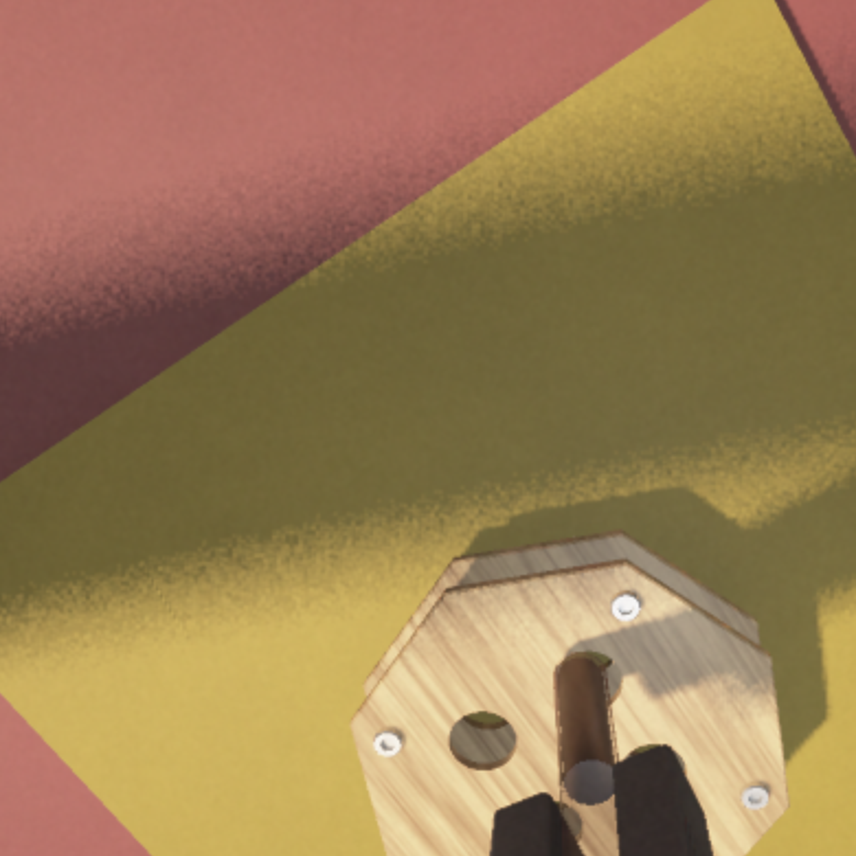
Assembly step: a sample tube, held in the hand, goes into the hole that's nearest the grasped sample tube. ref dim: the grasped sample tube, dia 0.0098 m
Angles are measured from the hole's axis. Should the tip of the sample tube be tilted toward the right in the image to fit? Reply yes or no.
yes
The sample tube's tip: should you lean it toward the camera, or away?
away
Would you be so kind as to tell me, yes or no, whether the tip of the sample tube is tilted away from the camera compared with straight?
No
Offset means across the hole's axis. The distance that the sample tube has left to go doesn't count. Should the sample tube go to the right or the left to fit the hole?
It should go to the right.
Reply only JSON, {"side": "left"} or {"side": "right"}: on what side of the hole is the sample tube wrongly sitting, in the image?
{"side": "left"}
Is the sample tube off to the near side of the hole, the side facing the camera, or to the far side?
near
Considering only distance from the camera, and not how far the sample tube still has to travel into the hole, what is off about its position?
It is too close to the camera
